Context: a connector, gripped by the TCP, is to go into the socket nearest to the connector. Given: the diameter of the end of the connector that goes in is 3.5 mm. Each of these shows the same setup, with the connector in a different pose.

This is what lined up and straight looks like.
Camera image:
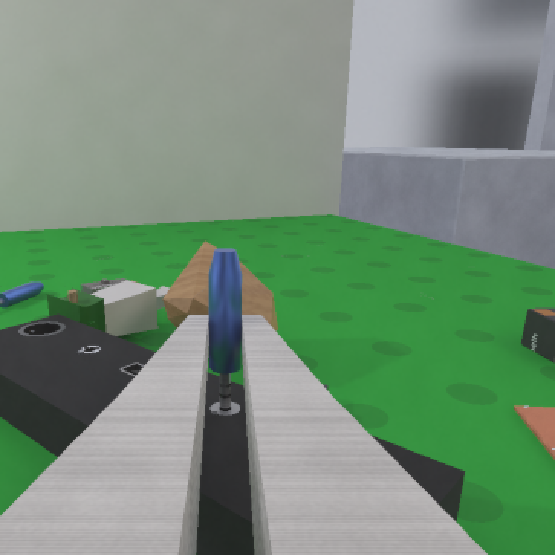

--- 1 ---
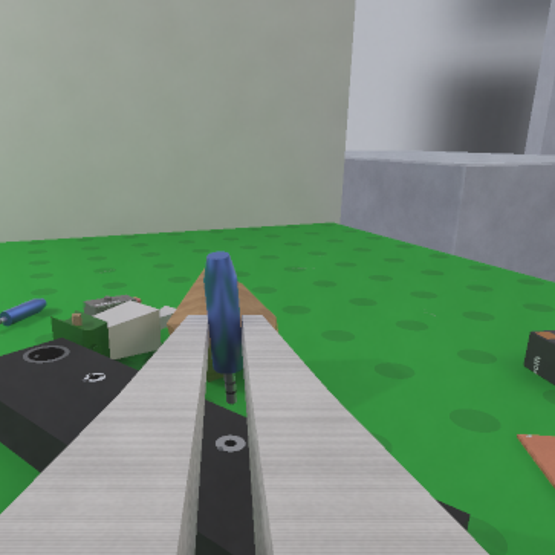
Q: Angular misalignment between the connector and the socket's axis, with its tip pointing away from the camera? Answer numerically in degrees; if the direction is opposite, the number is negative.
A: +8
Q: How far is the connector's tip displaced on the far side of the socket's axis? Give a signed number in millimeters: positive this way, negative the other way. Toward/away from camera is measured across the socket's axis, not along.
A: +6.7
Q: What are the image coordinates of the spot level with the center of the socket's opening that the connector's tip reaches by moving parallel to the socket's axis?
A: (231, 432)

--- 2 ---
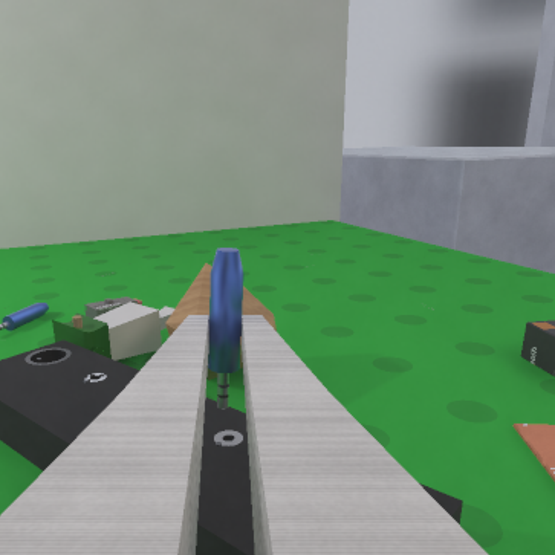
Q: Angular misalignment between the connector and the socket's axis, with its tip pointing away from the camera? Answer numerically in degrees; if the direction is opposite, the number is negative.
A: -1
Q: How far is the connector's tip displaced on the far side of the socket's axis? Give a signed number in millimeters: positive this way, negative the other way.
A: -1.2
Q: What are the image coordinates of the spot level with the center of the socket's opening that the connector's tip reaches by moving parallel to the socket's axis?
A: (223, 440)

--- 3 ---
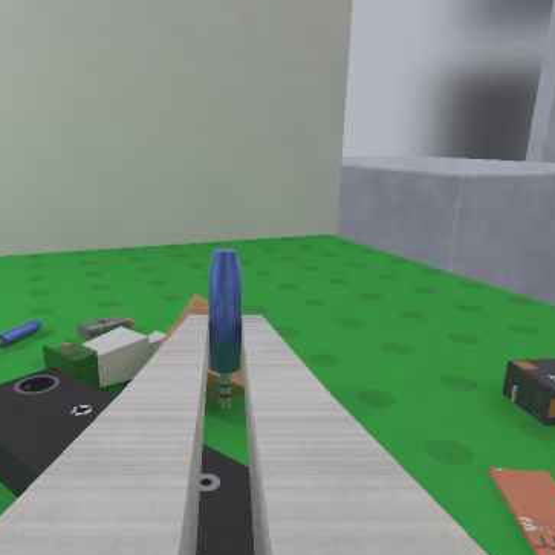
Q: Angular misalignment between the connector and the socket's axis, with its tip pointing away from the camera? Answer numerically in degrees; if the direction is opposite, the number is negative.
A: 0
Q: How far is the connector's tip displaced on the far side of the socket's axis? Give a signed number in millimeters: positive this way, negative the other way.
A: -0.2
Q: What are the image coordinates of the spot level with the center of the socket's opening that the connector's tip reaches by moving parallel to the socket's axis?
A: (225, 482)

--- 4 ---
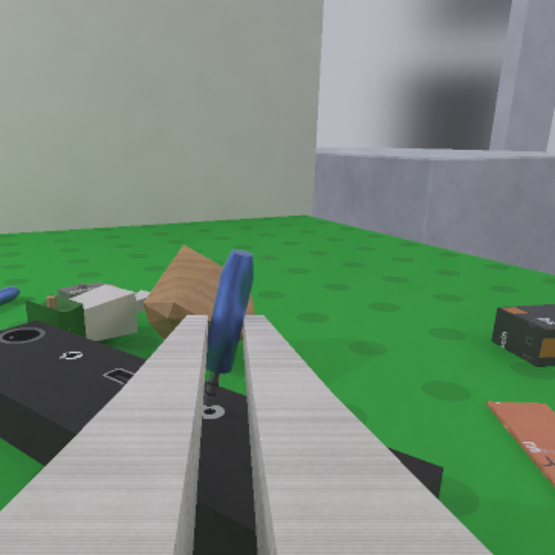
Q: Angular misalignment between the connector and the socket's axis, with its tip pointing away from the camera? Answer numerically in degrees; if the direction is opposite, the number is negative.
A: +2
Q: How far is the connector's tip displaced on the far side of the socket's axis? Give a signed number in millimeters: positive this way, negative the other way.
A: -0.9
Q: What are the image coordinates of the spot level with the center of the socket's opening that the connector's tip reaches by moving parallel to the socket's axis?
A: (208, 413)

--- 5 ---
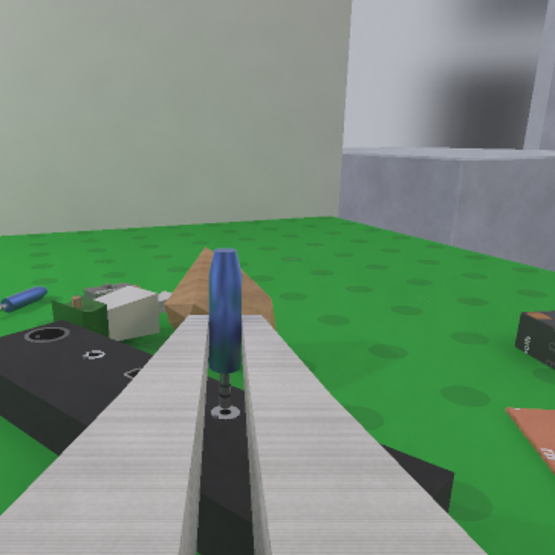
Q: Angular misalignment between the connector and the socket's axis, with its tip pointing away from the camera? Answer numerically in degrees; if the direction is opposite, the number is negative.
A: 0
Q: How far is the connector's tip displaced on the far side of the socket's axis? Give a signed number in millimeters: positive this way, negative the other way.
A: -5.4
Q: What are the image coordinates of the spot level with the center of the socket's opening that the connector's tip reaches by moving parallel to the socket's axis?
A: (225, 420)

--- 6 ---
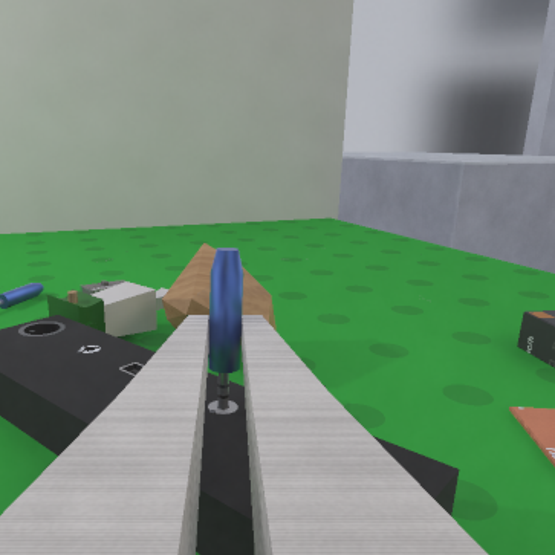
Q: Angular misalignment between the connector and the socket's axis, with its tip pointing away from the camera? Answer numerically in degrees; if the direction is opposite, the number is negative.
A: -2
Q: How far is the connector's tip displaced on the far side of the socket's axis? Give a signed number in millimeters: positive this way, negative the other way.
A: -2.8
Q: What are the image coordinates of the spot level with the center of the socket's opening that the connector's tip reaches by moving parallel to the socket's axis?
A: (222, 411)

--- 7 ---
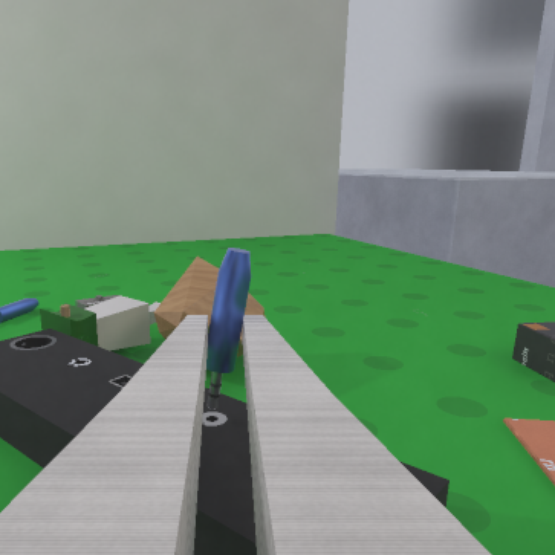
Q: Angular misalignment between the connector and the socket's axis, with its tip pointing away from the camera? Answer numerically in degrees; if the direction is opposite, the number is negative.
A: 0
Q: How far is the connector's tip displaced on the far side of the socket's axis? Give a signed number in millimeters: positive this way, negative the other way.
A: 0.0
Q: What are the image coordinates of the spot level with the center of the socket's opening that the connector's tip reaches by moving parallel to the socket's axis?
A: (211, 418)
